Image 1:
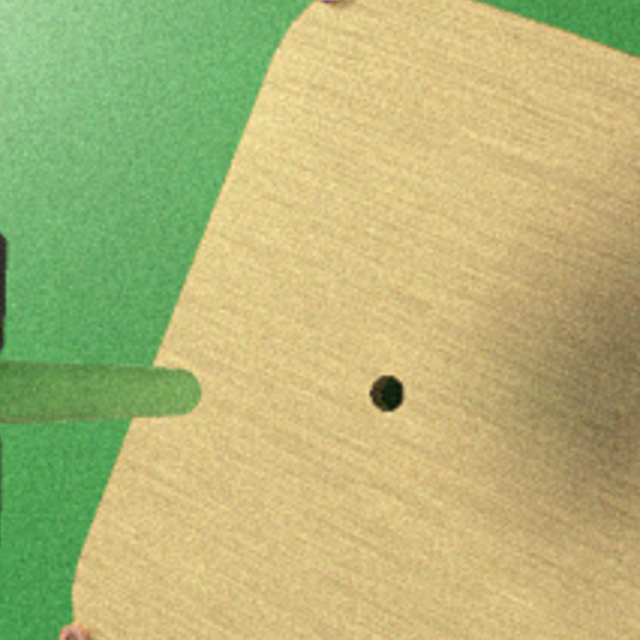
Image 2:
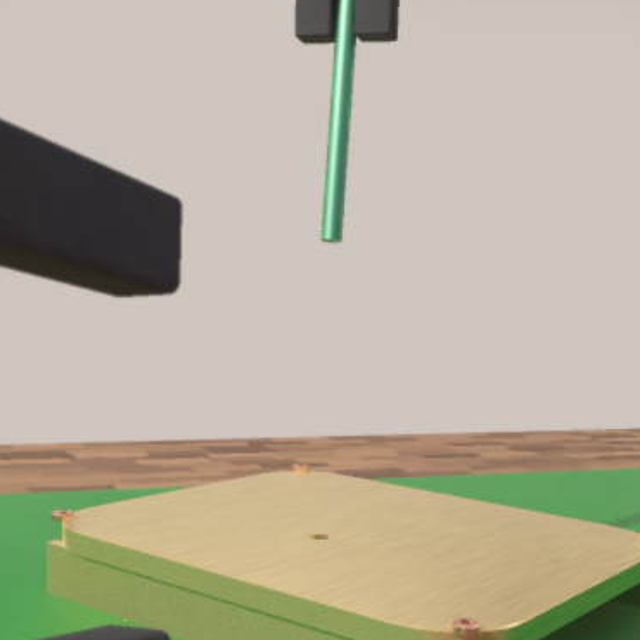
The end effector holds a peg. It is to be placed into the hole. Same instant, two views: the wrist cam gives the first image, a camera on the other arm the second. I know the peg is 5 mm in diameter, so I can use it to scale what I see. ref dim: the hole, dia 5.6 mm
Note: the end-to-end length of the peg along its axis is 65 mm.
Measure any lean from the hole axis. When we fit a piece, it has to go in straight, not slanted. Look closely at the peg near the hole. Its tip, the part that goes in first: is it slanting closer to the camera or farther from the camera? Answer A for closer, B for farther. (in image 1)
B

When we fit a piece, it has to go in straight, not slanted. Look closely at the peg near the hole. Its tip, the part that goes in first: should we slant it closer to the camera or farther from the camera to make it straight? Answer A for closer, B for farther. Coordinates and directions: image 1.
A

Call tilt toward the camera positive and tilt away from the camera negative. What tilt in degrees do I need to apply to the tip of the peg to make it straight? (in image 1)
+7°
